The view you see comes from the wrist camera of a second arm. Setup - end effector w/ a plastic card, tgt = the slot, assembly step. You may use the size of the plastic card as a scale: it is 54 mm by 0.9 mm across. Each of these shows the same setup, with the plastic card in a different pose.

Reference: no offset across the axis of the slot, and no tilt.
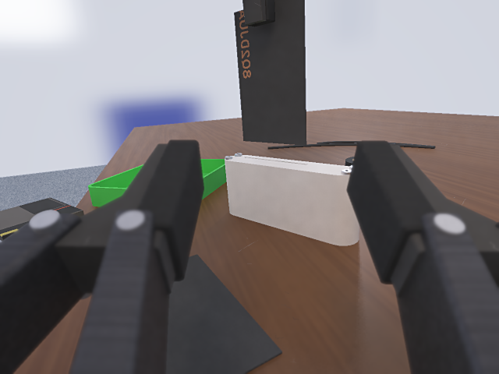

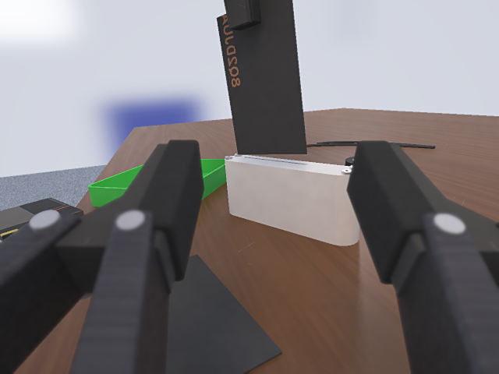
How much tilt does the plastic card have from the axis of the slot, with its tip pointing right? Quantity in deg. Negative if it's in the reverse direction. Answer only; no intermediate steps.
5
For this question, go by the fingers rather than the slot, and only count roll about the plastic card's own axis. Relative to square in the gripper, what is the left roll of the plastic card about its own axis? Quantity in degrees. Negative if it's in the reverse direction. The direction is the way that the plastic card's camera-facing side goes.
0
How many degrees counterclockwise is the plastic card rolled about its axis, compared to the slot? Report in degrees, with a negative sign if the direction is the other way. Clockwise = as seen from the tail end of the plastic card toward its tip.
2
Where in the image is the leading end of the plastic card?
(269, 154)
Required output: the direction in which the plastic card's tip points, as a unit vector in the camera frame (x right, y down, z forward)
[0.14, 0.95, 0.27]
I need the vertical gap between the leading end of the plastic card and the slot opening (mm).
8.7 mm

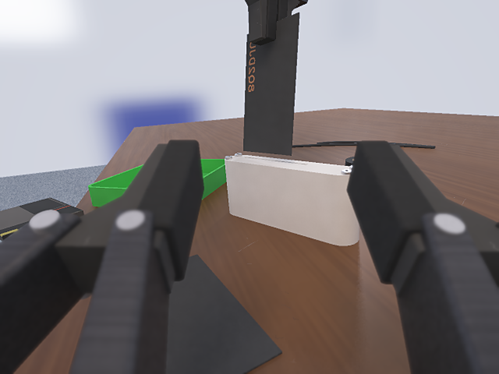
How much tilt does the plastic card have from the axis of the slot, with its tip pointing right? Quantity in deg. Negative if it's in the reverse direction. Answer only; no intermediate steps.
-5
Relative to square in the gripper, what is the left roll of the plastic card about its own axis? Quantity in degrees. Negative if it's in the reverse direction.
0
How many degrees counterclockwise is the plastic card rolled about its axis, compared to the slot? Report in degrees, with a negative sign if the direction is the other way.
-13
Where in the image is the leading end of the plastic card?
(265, 153)
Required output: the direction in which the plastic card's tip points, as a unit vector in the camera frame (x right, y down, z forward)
[-0.04, 0.99, 0.16]
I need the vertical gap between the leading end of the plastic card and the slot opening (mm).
4.8 mm
